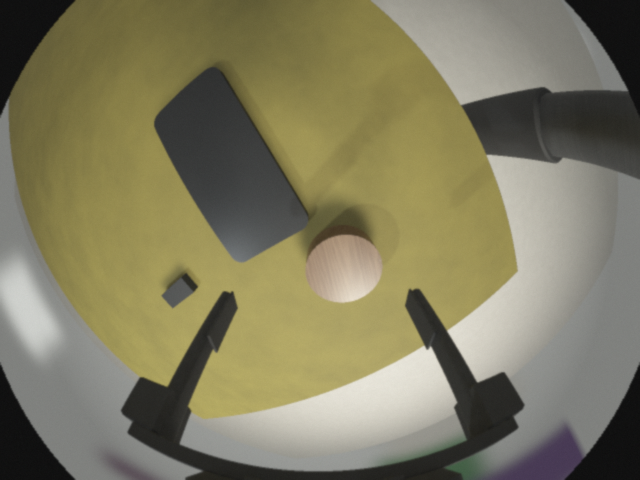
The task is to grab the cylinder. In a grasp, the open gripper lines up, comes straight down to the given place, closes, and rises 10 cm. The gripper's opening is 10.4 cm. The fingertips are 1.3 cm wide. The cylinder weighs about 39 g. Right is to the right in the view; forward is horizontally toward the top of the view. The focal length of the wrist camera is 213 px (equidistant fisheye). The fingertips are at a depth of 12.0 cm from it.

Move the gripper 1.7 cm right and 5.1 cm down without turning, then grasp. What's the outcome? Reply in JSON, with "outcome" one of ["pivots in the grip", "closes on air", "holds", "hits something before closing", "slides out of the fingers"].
{"outcome": "holds"}

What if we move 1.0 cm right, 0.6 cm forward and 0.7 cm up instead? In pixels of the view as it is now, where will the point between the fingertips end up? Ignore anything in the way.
(340, 301)

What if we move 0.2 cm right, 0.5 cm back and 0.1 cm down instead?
(325, 307)

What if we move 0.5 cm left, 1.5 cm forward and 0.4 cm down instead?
(312, 276)

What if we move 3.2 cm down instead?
(320, 274)

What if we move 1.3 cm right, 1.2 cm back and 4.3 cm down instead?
(337, 279)

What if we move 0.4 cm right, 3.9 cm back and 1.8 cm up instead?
(327, 365)

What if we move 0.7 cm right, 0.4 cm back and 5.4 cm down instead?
(329, 263)

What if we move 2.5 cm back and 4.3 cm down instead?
(320, 293)
